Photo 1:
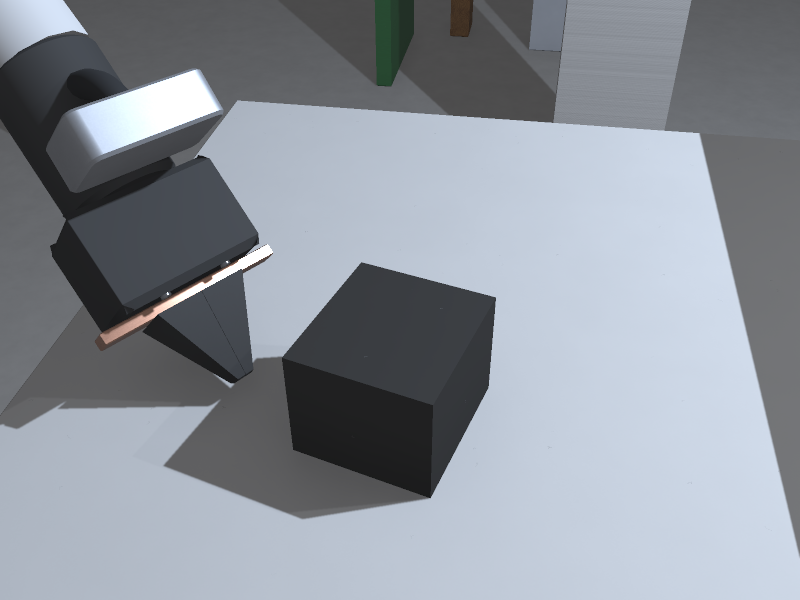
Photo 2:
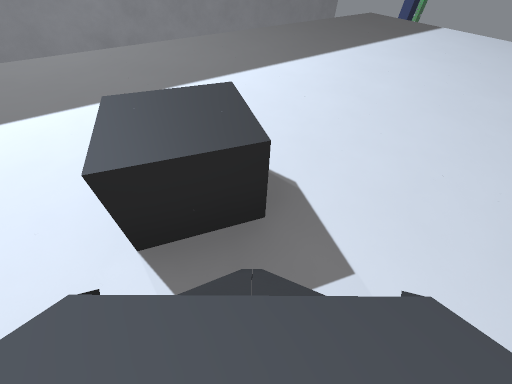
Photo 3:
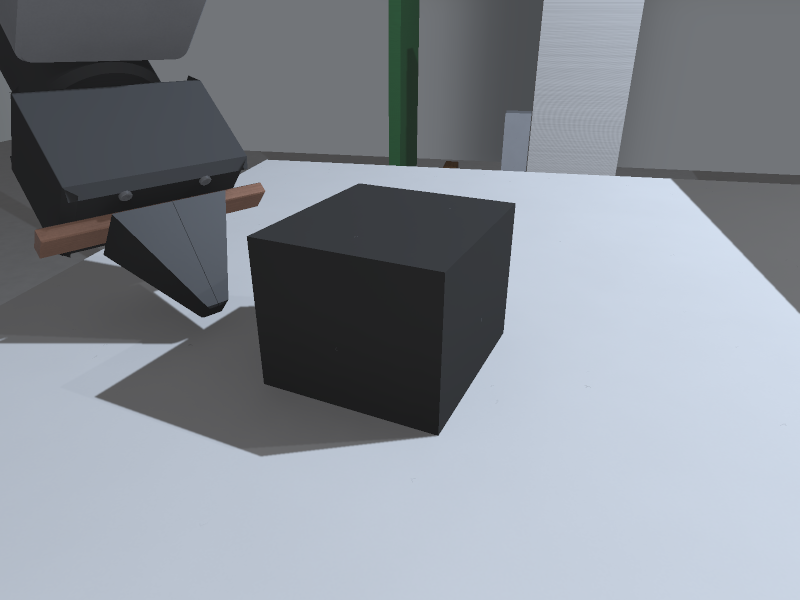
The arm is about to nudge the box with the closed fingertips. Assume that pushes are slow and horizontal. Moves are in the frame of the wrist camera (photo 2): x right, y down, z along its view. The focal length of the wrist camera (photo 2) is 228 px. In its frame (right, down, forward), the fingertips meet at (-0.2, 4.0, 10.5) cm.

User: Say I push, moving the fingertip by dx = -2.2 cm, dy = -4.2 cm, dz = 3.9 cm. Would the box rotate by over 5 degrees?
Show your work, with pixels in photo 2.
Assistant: The push goes from (251, 278) to (218, 188).
In photo 2, it goes mostly up.
The center of mass is at (187, 160). Projected to the push's height, it's at (193, 180).
The push's line passes right of the center of mass.
Pushing up, right of the center of mass, turns it counterclockwise.
Answer: Yes.

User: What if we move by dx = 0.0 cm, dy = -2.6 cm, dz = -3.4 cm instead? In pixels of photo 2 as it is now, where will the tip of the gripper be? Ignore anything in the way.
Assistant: (251, 237)

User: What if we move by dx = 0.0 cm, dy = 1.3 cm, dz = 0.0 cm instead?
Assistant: (251, 306)
